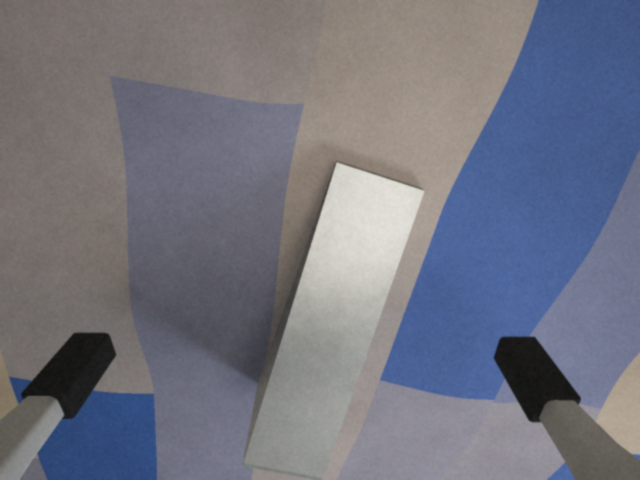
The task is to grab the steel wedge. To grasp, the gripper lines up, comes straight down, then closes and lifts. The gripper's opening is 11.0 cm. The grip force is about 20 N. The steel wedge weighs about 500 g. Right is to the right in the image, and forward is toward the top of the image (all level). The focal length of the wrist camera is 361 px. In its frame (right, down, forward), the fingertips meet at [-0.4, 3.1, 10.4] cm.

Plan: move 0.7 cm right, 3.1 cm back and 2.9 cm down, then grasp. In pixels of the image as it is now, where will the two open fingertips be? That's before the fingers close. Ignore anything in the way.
[188, 351] and [464, 353]

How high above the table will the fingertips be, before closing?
0.7 cm

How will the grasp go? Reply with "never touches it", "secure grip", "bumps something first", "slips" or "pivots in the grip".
secure grip

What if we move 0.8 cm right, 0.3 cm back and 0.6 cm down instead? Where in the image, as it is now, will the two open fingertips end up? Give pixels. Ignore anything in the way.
[153, 338] and [512, 341]

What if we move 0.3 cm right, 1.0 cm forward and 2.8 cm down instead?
[155, 264] and [475, 267]
